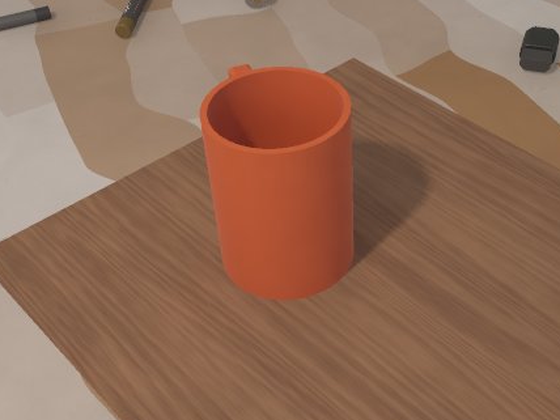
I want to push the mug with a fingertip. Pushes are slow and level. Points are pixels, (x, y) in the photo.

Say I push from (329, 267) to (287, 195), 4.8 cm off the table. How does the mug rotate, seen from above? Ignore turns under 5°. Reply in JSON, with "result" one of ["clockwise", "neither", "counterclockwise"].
{"result": "neither"}

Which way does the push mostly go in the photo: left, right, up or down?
up
